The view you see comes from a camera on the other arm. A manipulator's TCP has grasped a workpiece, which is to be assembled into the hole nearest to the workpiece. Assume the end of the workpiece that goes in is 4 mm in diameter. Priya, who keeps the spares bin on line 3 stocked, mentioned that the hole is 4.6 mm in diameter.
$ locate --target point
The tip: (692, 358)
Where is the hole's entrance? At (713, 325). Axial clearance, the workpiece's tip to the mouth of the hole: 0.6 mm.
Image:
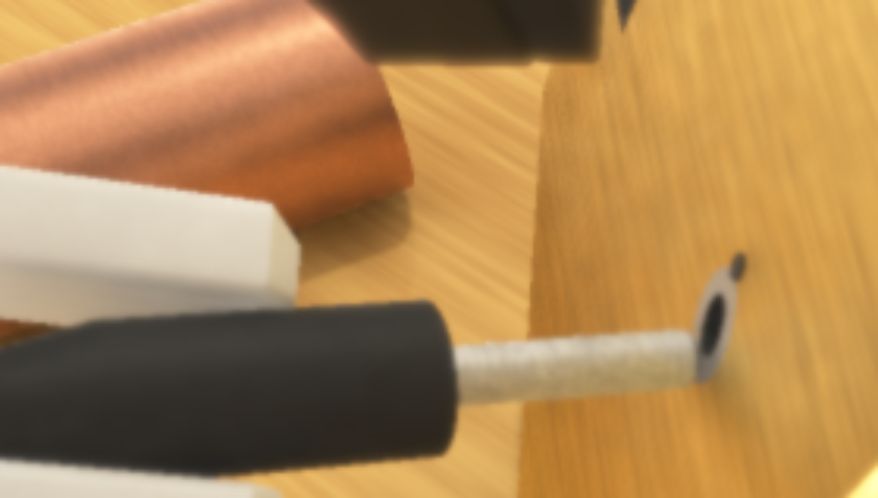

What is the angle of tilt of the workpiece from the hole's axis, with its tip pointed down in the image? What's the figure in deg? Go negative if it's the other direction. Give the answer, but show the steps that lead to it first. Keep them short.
Tip at (692, 358)
30 mm back along its center line: (238, 393)
If it were straight, that would be at (237, 257)
The difference has a component of 131.2 px down in the image
At about 16.06 px/mm, that's 131.2 / 16.06 = 8.2 mm
Its back end leans asin(8.2 / 30) = 16° that way, so its tip points up in the image
Final answer: -16
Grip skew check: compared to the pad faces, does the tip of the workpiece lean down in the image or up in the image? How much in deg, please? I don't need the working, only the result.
up, 12°
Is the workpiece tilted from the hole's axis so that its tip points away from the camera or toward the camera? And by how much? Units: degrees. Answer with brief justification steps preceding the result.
If it were straight, the workpiece would be seen about 72° from end-on
It's seen about 66° from end-on
Its back end leans 72 - 66 = 6° toward the camera, so its tip points away from the camera
Final answer: away, 6°
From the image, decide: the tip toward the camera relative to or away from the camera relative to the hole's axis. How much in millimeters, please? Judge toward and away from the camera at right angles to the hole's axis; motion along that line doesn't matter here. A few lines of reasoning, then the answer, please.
Tip at (692, 358), hole at (713, 325)
Gap along the axis ≈ 0.6 mm
Pushed straight in, it lands at (700, 360)
Its miss has a component of 4.9 px away from the camera
Scale that way ≈ 4.66 px/mm
Offset = 4.9 / 4.66 = 1.1 mm
Final answer: away, 1.1 mm
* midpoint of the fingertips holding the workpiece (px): (277, 415)
